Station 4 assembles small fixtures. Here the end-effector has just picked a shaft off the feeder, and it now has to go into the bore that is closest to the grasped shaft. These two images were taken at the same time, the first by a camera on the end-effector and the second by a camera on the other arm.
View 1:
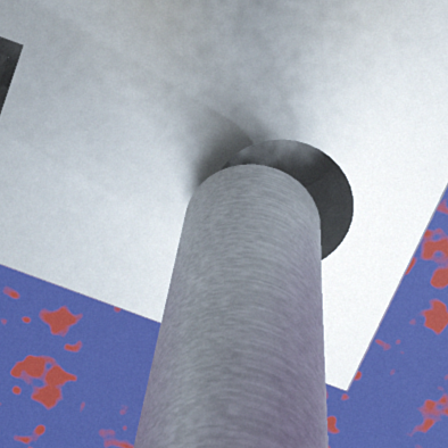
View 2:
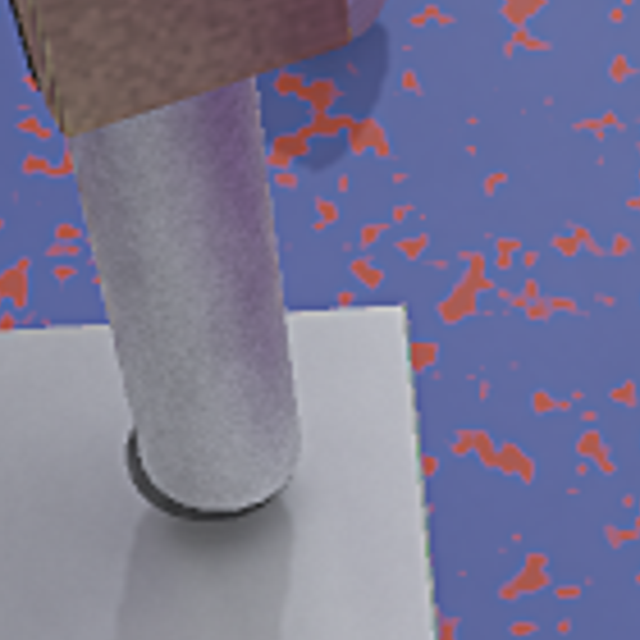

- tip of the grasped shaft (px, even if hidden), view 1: [252, 222]
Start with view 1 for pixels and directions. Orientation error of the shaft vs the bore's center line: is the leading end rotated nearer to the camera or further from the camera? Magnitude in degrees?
nearer, 1 deg
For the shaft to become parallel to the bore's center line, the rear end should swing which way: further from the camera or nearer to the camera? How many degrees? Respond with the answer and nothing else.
nearer, 1 deg
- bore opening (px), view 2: [212, 450]
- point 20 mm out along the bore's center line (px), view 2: [183, 328]
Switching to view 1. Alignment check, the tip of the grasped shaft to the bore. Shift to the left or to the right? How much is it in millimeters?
right, 3.5 mm
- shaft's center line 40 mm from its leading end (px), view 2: [173, 182]
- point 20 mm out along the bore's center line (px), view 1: [281, 285]
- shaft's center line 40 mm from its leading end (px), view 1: [233, 434]
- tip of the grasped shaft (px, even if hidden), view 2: [222, 451]
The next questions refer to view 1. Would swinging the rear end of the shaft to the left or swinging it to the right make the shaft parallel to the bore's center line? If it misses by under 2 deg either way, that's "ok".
ok
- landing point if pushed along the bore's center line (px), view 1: [253, 207]
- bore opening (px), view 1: [281, 206]
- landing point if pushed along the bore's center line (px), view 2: [227, 474]
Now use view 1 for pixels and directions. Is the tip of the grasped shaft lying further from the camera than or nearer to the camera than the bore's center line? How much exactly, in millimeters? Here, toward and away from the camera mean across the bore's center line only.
further, 0.3 mm
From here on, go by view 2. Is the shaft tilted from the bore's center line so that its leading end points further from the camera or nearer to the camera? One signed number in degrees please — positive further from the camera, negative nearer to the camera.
1
